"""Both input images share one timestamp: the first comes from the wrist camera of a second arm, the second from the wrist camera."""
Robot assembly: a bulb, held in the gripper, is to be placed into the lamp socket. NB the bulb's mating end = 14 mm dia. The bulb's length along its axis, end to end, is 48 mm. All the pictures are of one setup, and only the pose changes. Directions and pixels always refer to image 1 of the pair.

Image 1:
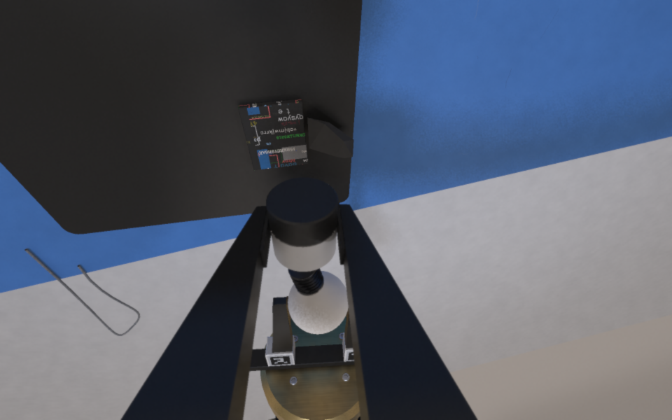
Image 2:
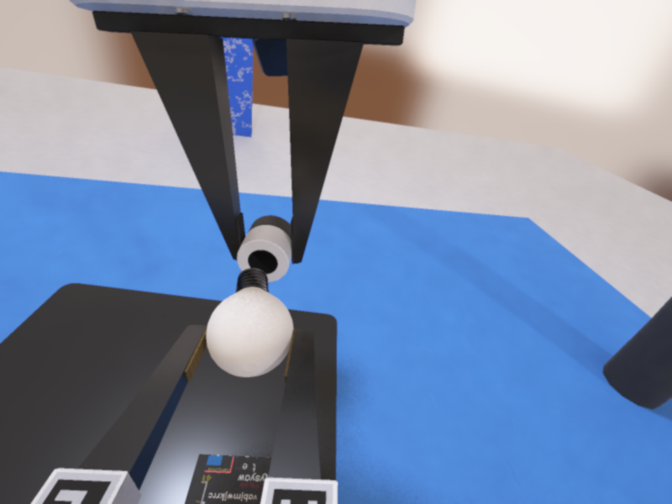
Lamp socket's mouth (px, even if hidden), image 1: [305, 246]
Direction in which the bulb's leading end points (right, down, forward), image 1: [-0.18, -0.70, -0.69]
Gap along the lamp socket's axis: 13.5 mm

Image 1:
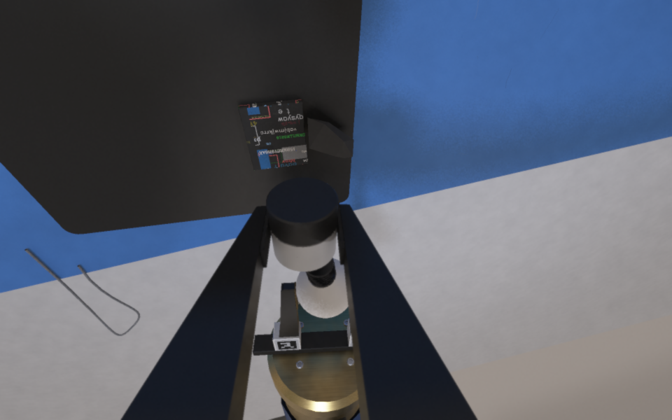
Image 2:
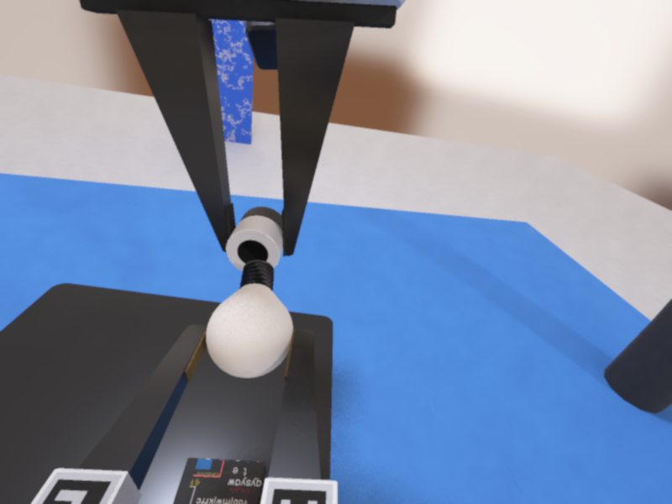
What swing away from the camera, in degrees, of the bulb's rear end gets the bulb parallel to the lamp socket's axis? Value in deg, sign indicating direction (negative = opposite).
-12.7
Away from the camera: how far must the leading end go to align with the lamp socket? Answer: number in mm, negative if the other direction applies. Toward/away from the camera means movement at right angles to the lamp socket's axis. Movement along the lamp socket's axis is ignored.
-0.5
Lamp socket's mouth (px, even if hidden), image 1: [305, 246]
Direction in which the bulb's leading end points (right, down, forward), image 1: [-0.06, -0.55, -0.83]
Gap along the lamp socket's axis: 12.0 mm

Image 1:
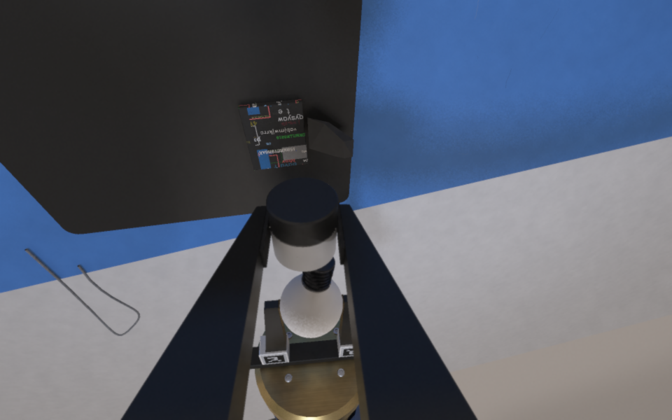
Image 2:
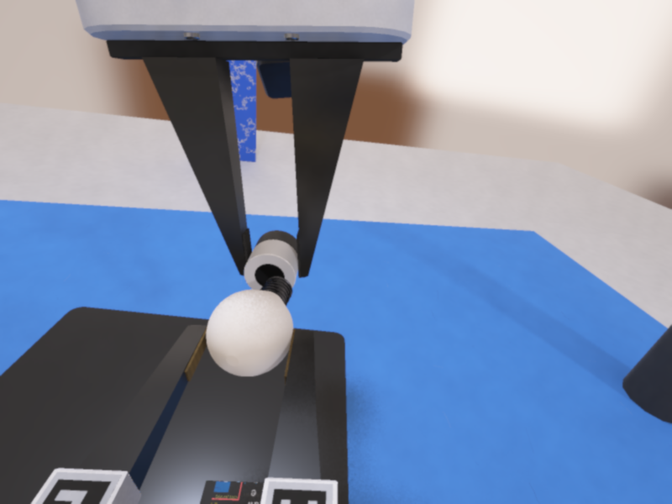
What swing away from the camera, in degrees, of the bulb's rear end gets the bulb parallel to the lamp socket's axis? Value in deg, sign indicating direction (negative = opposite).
+5.6
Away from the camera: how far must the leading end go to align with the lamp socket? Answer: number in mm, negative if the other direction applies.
-0.1
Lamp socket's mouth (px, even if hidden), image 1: [305, 246]
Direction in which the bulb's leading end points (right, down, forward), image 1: [0.17, -0.79, -0.59]
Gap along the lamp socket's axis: 9.6 mm

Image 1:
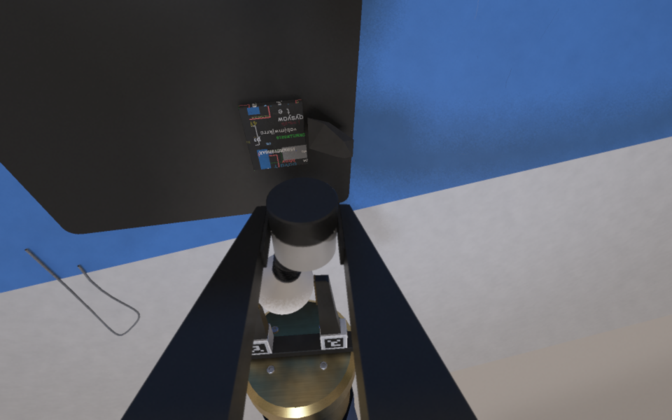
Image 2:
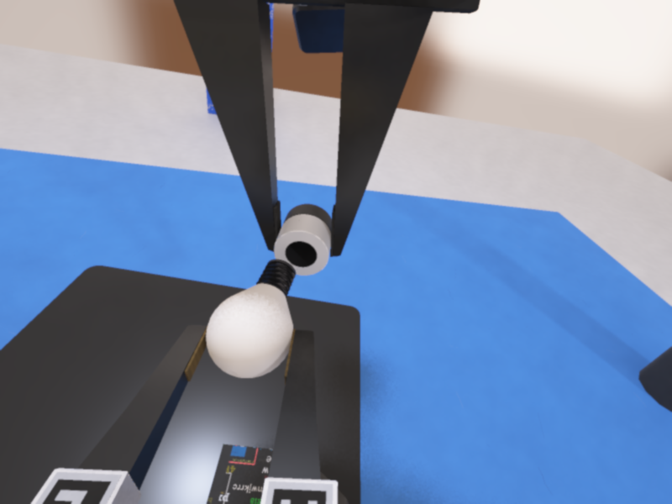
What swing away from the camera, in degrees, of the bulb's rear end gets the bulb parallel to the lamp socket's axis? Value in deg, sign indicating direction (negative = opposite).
-13.6
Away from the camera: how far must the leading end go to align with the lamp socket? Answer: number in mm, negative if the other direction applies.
-2.7
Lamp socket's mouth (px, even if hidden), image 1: [305, 246]
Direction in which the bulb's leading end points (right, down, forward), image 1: [0.22, -0.55, -0.80]
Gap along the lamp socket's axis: 8.9 mm

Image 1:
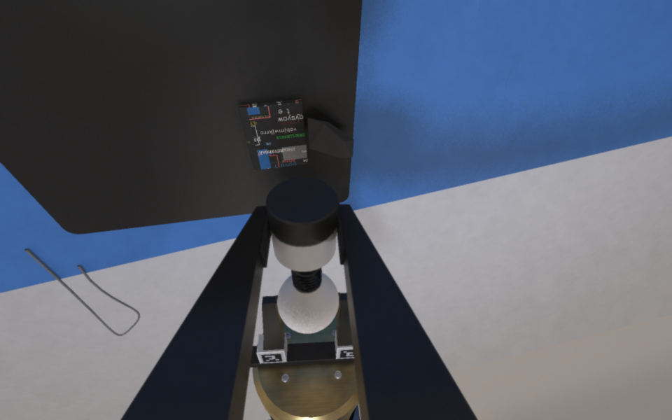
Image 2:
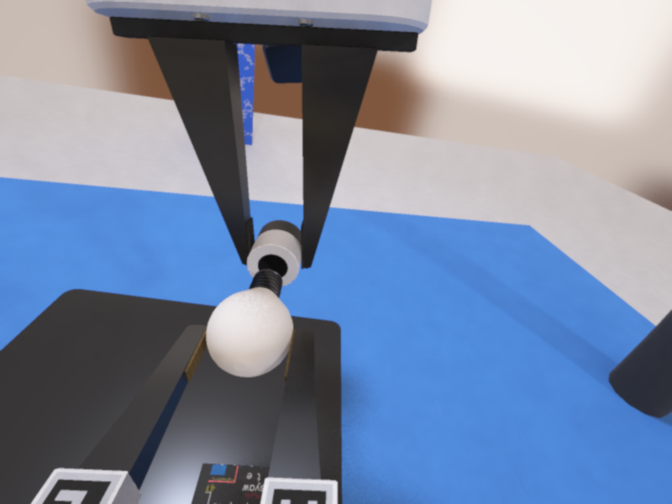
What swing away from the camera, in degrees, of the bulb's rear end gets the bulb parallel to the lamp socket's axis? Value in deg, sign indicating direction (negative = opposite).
0.0
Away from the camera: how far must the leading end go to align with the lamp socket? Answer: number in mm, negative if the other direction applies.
0.0
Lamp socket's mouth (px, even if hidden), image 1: [305, 246]
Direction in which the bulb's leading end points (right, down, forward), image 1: [0.03, -0.73, -0.68]
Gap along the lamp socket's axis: 11.0 mm
